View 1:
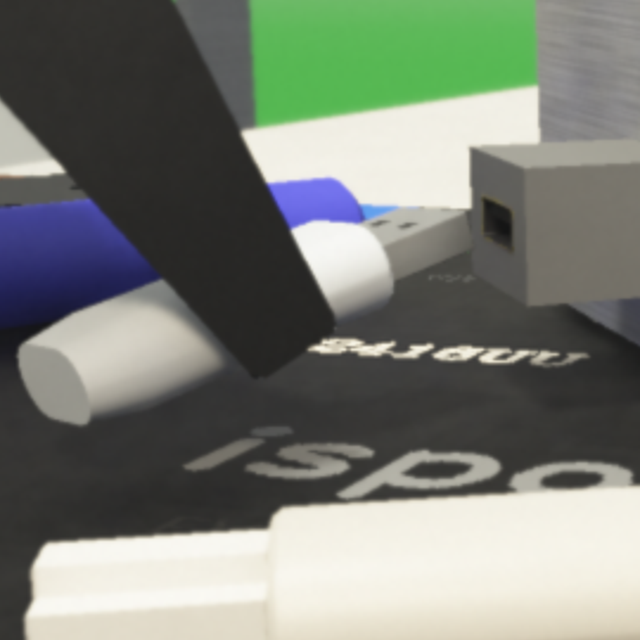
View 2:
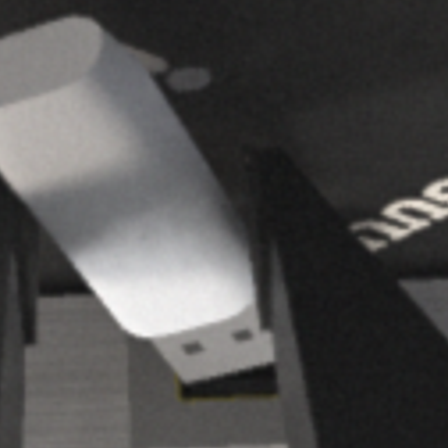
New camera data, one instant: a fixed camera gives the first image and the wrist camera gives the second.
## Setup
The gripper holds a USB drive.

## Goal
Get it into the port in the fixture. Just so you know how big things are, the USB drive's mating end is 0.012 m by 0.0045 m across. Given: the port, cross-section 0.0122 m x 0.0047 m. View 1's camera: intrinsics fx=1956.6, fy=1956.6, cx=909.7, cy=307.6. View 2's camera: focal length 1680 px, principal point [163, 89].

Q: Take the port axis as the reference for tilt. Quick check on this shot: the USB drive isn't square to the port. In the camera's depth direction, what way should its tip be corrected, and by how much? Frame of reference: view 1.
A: Toward the camera, 20.5°
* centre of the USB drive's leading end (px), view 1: [439, 226]
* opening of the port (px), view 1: [497, 223]
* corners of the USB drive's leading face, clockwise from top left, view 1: [402, 205], [466, 210], [476, 248], [412, 242]
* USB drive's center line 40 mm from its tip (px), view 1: [115, 358]
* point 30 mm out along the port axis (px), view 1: [221, 239]
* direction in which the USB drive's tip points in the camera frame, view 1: [0.63, -0.35, 0.69]
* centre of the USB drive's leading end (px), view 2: [238, 352]
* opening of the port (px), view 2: [236, 375]
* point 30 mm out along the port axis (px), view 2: [244, 259]
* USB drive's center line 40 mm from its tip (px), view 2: [65, 111]
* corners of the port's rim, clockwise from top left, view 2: [177, 356], [292, 351], [296, 394], [179, 399]
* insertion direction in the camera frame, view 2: [0.02, 0.49, 0.87]
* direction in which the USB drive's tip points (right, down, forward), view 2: [0.40, 0.62, 0.68]
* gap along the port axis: 0.0066 m
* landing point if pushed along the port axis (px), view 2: [236, 374]
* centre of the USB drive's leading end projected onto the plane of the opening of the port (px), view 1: [497, 223]
